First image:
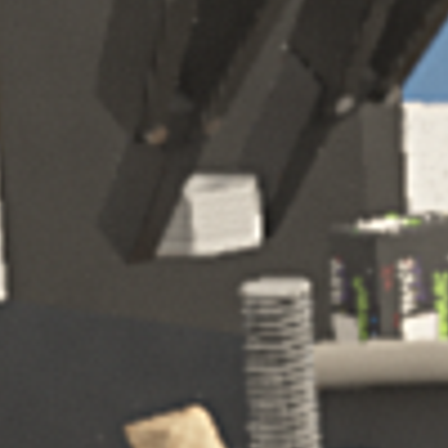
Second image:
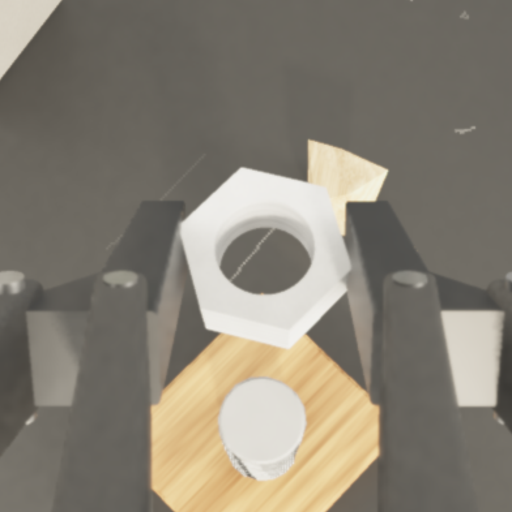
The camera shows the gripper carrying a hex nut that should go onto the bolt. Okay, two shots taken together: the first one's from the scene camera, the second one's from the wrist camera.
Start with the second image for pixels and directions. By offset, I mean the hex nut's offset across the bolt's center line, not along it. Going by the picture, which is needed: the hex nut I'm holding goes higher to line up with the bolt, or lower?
lower

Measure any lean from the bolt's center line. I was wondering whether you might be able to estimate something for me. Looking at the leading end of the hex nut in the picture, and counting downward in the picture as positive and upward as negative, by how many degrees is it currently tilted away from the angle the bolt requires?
+1.5°

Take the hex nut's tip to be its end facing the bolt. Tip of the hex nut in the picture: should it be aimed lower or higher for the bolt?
higher

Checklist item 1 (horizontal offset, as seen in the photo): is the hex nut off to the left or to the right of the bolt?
Right

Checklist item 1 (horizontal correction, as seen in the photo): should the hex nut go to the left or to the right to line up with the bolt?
Left
